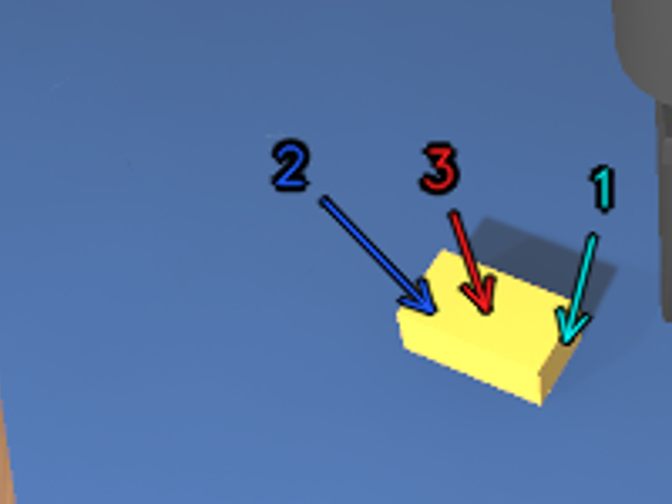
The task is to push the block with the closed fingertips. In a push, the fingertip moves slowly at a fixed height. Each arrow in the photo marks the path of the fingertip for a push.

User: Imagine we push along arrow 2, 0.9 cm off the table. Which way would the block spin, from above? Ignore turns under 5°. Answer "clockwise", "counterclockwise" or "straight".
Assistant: counterclockwise
